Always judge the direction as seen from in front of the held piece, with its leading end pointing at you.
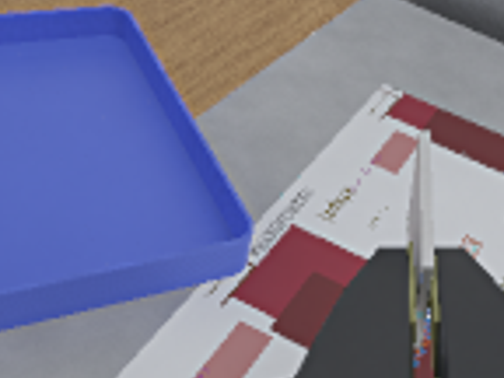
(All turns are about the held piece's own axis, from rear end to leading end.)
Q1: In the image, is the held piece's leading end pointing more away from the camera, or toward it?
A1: away
